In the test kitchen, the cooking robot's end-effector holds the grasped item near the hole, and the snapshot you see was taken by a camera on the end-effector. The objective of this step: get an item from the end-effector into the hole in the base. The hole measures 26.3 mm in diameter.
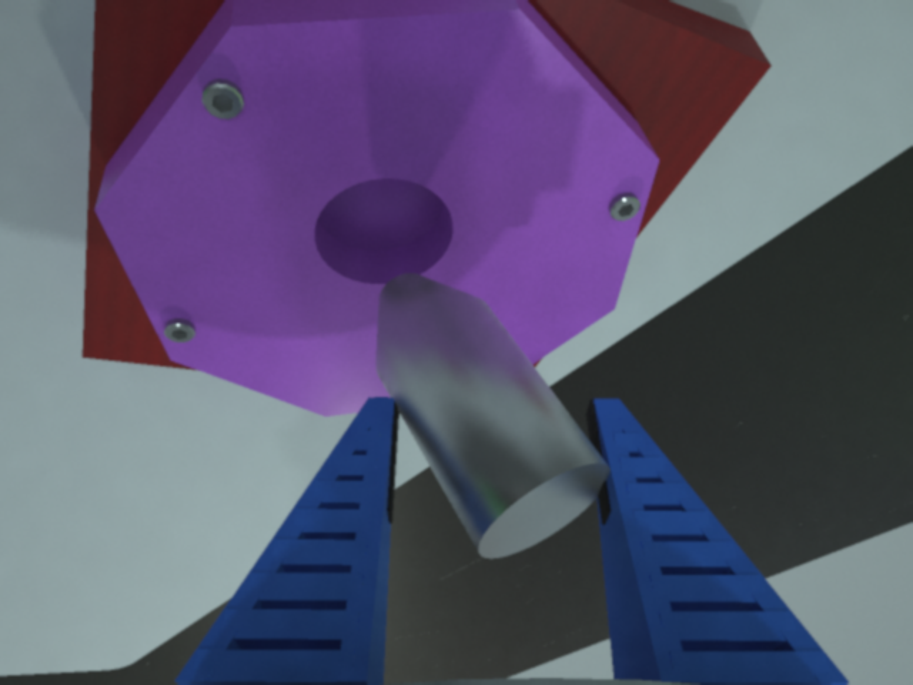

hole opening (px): (384, 235)
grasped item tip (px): (401, 292)
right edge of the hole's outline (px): (453, 226)
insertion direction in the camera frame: [-0.16, -0.77, 0.62]
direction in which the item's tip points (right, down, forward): [-0.47, -0.69, 0.54]
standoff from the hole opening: 9 mm
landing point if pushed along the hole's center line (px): (396, 260)
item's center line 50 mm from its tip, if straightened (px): (441, 543)
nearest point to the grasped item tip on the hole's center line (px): (389, 267)
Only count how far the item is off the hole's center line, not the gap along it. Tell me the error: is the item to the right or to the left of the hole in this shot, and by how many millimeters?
To the right, 2 millimeters
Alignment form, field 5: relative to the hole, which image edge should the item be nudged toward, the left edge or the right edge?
Left edge
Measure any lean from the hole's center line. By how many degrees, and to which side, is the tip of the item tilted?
18.8° to the left
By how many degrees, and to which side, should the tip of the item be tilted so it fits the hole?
18.8° to the right
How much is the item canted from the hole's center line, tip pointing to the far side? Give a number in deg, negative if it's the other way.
-1.6
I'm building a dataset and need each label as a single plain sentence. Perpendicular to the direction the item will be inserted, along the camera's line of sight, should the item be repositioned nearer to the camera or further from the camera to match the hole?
It should be repositioned nearer to the camera.
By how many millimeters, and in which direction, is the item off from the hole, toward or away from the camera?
7 mm away from the camera
